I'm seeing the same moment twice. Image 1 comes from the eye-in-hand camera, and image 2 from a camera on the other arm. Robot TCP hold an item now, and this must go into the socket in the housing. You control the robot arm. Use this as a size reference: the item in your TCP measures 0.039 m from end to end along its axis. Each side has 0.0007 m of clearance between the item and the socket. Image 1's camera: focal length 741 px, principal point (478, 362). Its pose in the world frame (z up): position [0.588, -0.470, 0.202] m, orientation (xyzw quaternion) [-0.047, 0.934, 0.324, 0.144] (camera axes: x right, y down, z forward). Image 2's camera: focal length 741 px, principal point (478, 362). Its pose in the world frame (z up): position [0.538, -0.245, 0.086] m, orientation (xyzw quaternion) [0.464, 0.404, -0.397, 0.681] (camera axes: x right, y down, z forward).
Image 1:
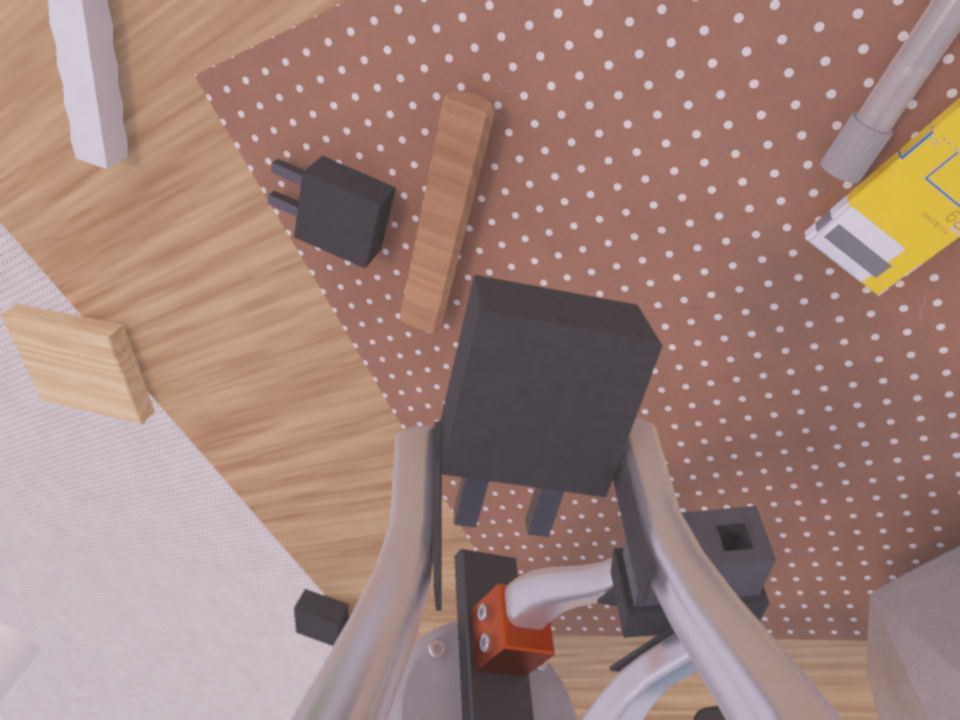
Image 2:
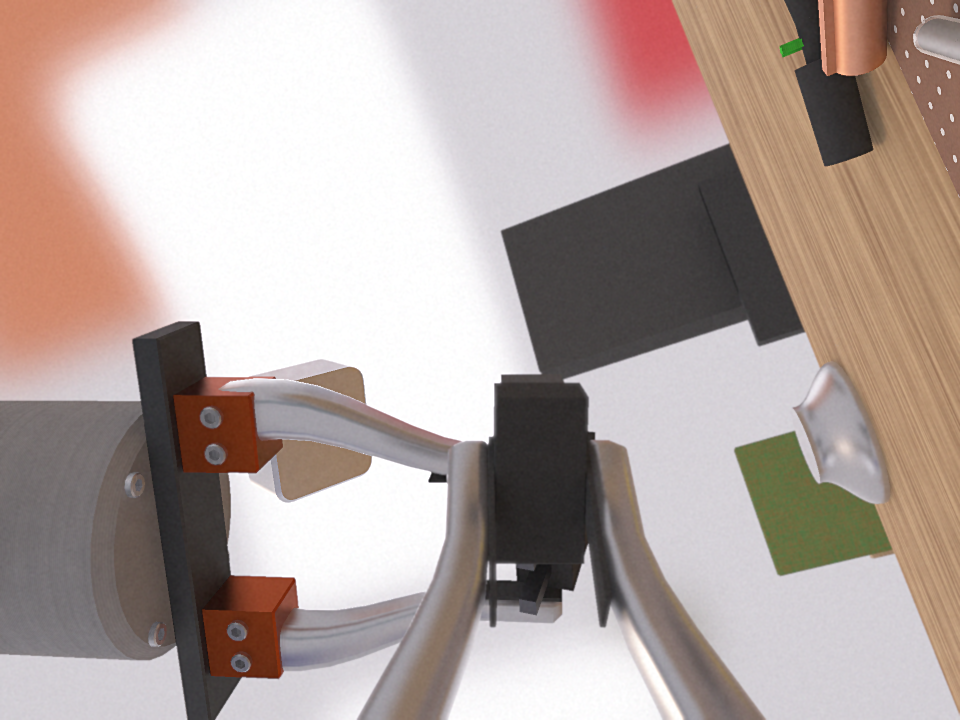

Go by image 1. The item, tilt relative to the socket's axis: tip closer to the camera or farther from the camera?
closer

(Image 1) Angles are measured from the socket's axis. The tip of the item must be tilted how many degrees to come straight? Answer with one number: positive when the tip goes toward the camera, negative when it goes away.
-24°

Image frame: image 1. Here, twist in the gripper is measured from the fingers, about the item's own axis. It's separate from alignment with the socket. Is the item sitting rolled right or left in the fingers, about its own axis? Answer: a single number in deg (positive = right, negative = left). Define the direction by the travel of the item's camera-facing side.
2

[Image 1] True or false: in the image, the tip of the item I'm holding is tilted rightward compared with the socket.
False

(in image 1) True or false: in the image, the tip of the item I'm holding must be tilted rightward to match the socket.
True

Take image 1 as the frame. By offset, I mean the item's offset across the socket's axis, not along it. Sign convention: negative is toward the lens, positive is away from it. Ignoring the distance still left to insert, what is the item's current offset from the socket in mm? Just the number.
-8.9

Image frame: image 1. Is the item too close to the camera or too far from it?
Too close
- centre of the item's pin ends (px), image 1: (500, 523)
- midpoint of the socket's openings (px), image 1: (700, 538)
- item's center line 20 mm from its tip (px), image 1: (531, 420)
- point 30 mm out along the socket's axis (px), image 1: (733, 433)
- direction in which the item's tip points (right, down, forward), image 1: [-0.22, 0.87, 0.45]
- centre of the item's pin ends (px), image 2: (526, 585)
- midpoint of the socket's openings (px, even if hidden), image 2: (529, 436)
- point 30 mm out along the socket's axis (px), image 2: (520, 396)
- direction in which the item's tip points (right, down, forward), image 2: [-0.32, 0.46, -0.83]
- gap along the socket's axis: 10.2 mm
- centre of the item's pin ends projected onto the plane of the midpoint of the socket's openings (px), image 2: (529, 611)
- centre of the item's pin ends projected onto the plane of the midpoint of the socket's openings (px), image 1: (503, 554)
